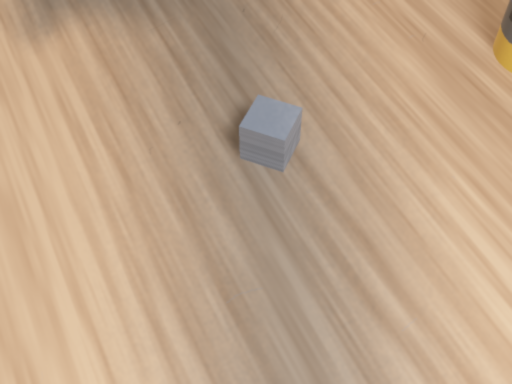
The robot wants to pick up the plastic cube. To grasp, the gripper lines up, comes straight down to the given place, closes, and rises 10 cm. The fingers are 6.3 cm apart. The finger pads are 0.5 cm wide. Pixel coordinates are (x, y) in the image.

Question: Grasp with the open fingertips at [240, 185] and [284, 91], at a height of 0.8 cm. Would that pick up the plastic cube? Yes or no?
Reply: Yes
